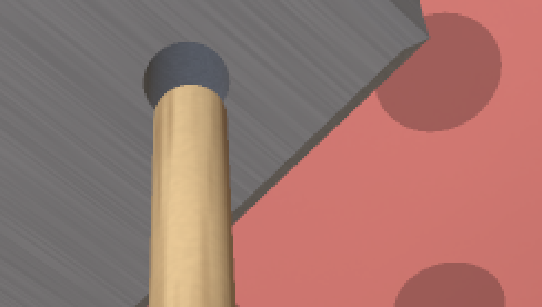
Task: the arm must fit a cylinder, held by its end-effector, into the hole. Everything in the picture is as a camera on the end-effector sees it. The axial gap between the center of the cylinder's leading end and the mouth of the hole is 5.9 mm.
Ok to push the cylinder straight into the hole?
Yes. It's lined up and straight, so guide it straight in.
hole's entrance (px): (186, 82)
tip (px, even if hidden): (190, 114)
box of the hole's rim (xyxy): [143, 41, 229, 121]
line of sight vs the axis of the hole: 28°
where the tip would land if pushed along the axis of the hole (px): (189, 80)
